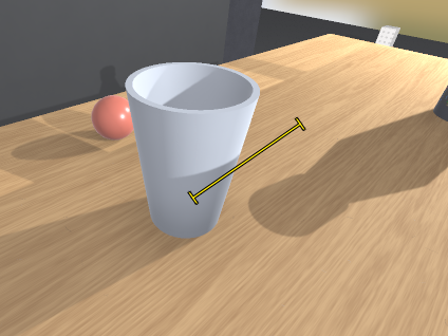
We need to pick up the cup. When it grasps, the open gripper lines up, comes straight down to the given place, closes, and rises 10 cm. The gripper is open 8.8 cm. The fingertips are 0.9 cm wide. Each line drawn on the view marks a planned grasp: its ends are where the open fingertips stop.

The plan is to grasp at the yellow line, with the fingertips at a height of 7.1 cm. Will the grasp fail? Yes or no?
Yes
